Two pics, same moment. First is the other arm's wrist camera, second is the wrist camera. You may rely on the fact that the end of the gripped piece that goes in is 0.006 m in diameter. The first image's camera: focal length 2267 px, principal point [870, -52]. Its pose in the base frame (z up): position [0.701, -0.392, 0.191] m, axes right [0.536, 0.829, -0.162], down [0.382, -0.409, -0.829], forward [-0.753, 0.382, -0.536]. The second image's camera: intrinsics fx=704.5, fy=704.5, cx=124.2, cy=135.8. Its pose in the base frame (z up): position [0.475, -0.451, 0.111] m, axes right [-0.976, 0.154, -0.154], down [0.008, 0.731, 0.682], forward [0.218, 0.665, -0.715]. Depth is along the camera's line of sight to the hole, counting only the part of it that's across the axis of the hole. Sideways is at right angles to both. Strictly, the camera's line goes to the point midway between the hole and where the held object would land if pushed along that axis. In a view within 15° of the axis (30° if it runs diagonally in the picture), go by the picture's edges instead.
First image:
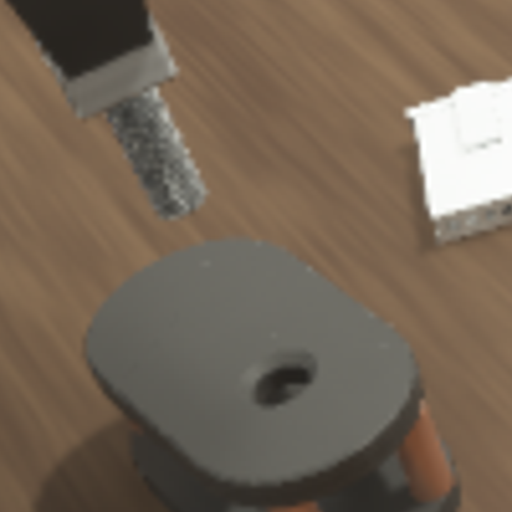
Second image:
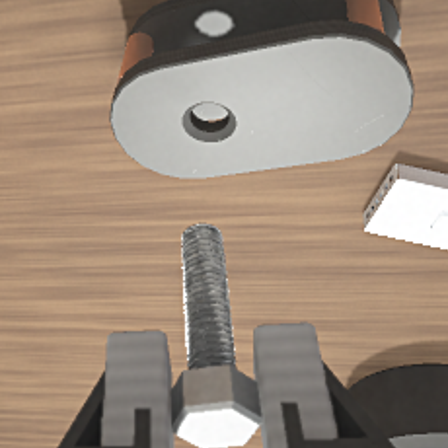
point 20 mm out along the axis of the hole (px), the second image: [200, 210]
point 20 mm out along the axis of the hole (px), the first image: [223, 246]
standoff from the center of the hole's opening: 26.7 mm
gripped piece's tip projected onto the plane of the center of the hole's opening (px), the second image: [213, 113]
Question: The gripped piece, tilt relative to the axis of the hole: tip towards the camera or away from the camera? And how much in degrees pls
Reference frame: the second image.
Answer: 3° away
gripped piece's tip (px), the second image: [201, 236]
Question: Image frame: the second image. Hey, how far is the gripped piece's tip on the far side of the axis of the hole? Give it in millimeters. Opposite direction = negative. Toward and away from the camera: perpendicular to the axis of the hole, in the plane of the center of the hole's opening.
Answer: -2.3
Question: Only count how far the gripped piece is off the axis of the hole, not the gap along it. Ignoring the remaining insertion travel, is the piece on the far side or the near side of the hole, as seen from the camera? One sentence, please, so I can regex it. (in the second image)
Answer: It is on the near side.
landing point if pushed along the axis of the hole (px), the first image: [257, 383]
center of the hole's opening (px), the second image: [209, 122]
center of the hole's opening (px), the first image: [278, 378]
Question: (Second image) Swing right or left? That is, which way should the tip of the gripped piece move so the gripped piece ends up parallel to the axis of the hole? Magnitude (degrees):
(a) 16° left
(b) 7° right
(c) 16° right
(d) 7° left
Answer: b
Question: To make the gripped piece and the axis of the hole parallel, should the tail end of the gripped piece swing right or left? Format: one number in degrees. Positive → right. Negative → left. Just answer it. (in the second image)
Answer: -7
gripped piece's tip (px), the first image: [182, 204]
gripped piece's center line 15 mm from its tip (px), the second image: [208, 325]
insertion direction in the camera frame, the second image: [0.15, -0.68, 0.71]
